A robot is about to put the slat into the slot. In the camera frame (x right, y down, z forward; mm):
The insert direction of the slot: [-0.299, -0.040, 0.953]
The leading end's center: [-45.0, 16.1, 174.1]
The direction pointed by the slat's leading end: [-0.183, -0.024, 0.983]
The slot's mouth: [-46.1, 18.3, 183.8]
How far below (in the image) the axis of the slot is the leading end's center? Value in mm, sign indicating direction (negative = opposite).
-3

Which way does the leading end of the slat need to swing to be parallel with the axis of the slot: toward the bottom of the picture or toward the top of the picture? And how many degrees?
up, 1.0 deg

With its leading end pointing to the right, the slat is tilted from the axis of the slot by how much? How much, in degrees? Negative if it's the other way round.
6.8

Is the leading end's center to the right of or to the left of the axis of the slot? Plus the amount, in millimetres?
left, 2 mm
